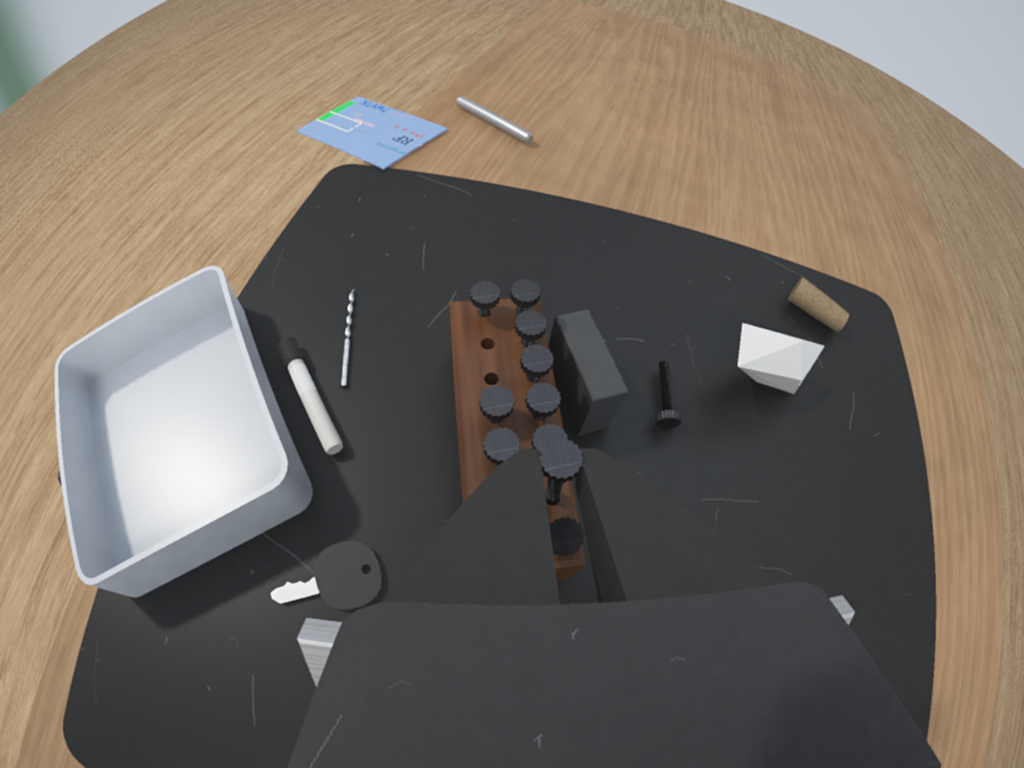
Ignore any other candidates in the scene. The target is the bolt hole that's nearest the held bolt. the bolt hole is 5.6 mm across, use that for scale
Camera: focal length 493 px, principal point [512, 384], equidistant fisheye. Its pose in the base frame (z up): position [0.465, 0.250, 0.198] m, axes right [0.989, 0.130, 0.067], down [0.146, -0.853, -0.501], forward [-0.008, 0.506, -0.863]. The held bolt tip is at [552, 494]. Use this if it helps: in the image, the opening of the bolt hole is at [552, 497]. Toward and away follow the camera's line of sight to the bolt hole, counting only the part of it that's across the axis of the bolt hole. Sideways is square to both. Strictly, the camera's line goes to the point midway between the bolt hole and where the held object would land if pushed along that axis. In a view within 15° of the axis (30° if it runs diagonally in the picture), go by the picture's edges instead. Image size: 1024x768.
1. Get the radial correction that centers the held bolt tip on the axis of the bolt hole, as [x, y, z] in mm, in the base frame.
[0.3, -0.6, 0.0]

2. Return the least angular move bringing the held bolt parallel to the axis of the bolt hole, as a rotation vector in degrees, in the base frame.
[0, 4, 0]

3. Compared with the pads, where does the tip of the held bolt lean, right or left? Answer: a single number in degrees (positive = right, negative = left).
0

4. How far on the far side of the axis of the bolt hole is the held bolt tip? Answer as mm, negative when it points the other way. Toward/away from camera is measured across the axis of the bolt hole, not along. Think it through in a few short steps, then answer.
Tip at [552, 494], bolt hole at [552, 497]
Gap along the axis ≈ 2.3 mm
Pushed straight in, it lands at [551, 496]
Its miss has a component of 1.3 px to the far side
Scale that way ≈ 2.78 px/mm
Offset = 1.3 / 2.78 = 0.5 mm
So: 0.5

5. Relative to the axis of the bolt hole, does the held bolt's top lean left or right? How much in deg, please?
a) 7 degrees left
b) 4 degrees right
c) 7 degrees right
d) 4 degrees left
d

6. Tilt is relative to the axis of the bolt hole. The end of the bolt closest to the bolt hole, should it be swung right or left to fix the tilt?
It should be swung left.

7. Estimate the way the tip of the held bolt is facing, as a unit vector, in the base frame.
[0.07, 0.01, -1.00]

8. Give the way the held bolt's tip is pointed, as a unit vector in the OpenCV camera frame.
[0.00, 0.50, 0.86]

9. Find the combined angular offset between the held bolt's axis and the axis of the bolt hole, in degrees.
4
